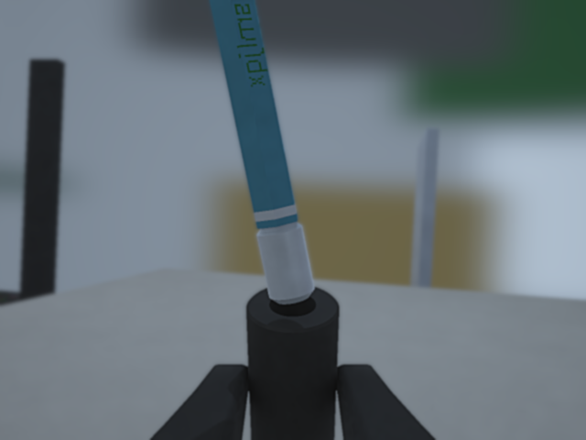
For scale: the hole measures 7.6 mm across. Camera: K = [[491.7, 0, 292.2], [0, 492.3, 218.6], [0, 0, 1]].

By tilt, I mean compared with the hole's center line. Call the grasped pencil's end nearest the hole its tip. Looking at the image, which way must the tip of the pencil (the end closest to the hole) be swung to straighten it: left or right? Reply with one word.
left
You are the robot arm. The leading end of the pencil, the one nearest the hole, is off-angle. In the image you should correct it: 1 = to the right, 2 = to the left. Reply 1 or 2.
2
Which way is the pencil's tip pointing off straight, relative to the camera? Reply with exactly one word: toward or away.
toward
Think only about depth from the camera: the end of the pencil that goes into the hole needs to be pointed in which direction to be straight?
Away from the camera
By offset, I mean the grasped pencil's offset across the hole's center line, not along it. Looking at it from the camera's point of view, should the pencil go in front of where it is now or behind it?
behind
